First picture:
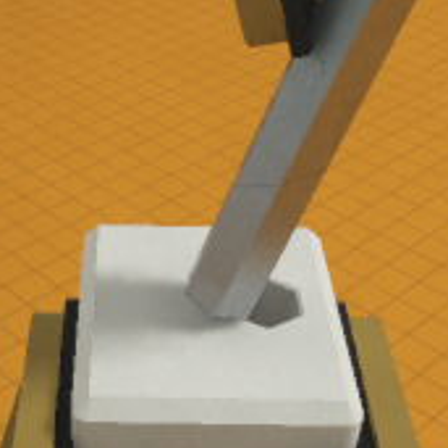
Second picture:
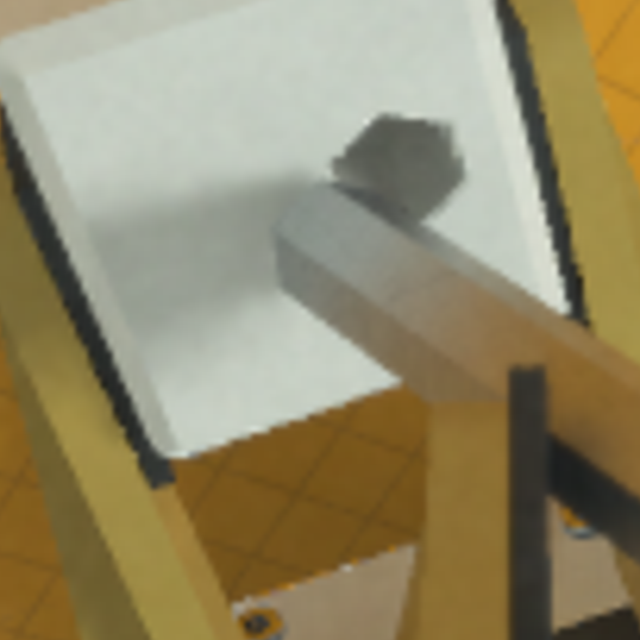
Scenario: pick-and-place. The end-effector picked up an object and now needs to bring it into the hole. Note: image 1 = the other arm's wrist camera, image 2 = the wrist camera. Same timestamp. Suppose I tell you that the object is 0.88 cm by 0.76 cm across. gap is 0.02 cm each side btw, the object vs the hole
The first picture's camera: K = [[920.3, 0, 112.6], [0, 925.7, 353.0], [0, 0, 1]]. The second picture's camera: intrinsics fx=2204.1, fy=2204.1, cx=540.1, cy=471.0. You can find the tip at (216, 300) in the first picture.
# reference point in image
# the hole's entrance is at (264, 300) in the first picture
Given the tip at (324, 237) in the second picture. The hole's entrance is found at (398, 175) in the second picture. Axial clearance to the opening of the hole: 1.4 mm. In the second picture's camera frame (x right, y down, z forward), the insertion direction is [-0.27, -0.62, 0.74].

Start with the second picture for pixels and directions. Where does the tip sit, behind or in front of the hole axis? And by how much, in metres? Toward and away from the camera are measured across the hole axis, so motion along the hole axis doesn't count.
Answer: 0.0014 m behind
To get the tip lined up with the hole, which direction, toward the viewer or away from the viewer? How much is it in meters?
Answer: 0.0014 m toward
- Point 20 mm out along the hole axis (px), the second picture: (475, 355)
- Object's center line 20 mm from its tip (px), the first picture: (293, 143)
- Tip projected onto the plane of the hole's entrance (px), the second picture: (319, 225)
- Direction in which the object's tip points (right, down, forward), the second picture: [-0.55, -0.41, 0.73]
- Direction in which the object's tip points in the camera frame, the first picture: [-0.33, 0.75, 0.57]
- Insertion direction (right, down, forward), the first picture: [0.00, 0.74, 0.67]
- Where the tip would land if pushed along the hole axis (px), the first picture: (215, 309)
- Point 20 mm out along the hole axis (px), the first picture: (286, 145)
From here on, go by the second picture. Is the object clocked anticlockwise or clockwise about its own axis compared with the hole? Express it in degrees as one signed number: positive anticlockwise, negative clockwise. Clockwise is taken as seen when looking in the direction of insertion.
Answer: -11
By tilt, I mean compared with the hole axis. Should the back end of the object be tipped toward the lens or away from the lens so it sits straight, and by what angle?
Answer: Away from the lens, 4°
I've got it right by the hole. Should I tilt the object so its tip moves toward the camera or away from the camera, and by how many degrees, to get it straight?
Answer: Tip toward the camera, 4°
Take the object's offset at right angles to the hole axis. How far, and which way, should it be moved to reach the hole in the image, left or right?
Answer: 5.9 mm right
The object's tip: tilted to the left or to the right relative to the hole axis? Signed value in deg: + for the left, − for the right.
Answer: 19
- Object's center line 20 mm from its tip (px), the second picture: (488, 354)
